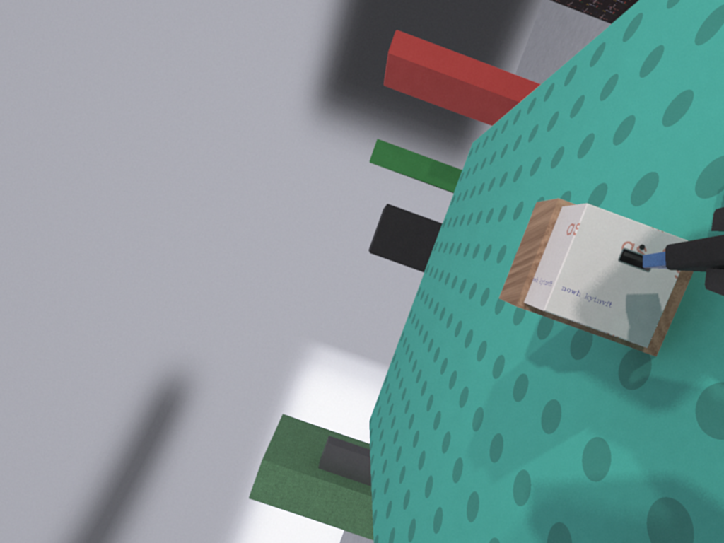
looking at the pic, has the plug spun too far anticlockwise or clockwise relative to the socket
anticlockwise
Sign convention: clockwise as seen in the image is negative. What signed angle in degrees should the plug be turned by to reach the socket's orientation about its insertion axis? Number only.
-17
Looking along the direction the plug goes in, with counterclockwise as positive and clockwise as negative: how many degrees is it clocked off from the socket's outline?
17°
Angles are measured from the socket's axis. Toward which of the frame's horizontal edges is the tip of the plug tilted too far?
Toward the bottom edge
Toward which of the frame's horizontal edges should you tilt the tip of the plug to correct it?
Toward the top edge
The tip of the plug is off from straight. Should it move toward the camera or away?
away
